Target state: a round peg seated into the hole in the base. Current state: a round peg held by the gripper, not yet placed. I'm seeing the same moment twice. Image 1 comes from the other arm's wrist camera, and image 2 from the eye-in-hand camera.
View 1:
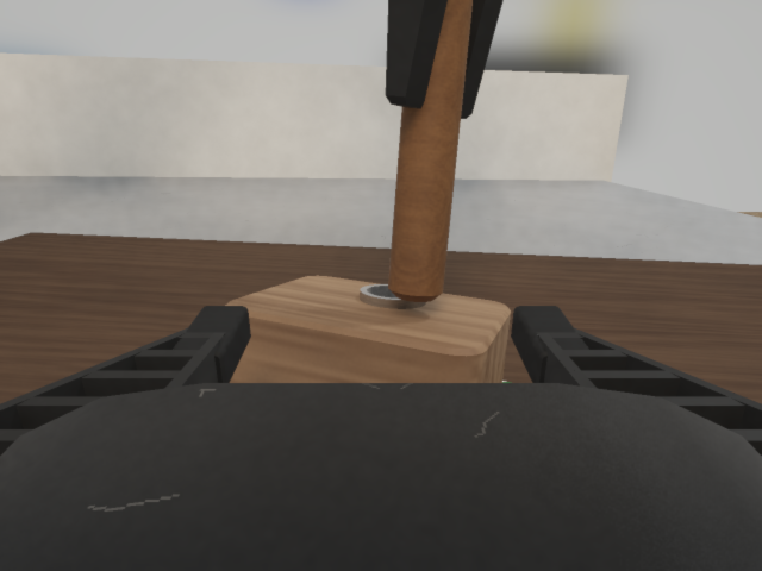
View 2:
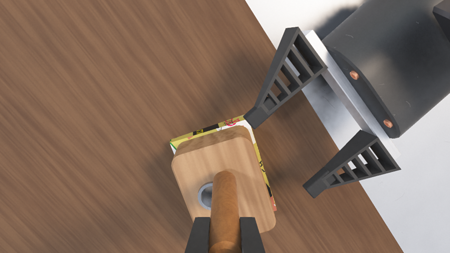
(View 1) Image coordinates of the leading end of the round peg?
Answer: [414, 296]
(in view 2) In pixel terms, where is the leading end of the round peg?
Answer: [224, 180]
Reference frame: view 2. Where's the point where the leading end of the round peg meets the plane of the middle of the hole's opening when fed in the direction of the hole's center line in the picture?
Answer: [224, 178]
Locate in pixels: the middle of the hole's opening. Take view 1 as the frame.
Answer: [393, 291]
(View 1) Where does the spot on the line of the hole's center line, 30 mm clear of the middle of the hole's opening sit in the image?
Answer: [401, 181]
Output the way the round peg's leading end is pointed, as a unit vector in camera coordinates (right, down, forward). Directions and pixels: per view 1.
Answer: [-0.07, 0.97, 0.23]
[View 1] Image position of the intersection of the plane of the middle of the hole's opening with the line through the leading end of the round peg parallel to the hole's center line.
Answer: [414, 304]
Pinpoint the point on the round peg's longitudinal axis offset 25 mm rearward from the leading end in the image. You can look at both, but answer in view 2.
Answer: [224, 200]
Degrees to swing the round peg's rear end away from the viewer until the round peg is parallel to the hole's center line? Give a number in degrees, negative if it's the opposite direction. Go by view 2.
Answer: +1
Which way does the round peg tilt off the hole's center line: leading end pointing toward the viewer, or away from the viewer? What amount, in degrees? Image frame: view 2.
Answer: 1° away
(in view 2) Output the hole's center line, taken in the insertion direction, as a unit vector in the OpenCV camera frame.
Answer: [0.00, -0.30, 0.95]
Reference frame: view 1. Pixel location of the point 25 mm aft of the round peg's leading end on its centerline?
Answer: [423, 196]
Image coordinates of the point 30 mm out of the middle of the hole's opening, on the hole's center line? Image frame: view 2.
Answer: [211, 224]
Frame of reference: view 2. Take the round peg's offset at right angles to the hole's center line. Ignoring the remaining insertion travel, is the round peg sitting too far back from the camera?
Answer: No.
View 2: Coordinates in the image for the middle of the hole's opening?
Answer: [212, 197]
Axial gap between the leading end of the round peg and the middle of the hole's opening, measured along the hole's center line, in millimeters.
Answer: 2.0 mm
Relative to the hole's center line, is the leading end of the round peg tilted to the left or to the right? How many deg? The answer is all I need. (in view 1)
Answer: 1° left
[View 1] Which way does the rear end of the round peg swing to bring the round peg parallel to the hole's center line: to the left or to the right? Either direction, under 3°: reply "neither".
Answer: neither
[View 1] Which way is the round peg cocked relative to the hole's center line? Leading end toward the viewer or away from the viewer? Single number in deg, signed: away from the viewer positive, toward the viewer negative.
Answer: +1
